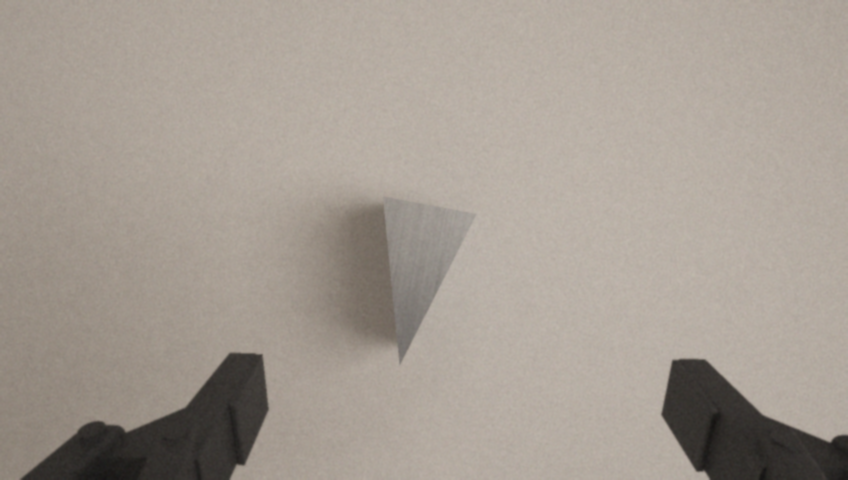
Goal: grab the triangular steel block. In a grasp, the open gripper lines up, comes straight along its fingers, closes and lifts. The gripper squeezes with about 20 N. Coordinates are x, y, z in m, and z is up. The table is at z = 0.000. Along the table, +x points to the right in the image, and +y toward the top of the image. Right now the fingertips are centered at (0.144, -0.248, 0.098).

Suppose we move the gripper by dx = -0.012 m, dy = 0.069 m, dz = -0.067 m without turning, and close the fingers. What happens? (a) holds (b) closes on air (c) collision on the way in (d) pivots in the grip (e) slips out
b

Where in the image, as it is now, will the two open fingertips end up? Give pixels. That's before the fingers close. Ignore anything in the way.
(287, 143) and (550, 146)

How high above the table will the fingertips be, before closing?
0.031 m

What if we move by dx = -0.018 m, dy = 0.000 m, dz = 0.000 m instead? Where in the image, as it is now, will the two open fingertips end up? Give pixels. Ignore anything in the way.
(192, 381) and (591, 387)

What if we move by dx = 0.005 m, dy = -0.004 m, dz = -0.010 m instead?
(295, 385) and (666, 390)
